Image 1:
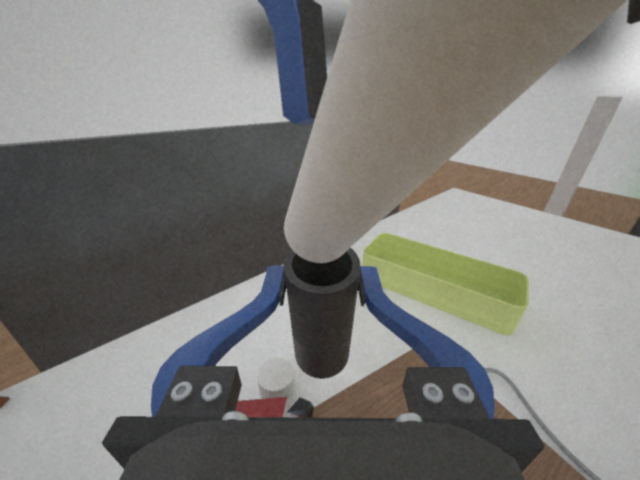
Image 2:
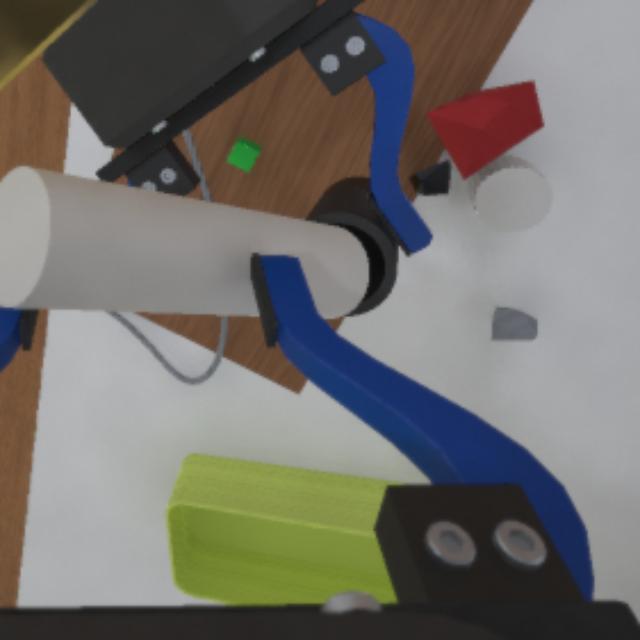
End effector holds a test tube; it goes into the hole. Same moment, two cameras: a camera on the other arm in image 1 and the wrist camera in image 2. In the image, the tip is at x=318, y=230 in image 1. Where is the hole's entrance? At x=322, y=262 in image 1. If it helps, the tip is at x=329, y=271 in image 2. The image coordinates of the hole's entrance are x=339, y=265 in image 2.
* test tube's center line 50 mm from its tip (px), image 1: x=379, y=134
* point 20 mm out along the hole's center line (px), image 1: x=322, y=223
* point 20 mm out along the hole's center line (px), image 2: x=332, y=286
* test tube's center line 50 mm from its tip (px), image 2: x=193, y=256
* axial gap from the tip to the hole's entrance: 19.7 mm
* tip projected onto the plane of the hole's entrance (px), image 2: x=337, y=252
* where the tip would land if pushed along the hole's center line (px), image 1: x=318, y=269

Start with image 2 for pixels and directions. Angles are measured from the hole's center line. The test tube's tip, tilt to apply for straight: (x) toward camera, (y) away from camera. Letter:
x

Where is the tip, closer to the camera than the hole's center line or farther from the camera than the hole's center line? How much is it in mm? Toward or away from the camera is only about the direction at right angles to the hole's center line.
closer, 3.3 mm

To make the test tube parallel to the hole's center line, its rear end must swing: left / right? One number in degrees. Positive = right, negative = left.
+32.4

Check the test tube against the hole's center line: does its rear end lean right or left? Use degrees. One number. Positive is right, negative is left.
-32.4
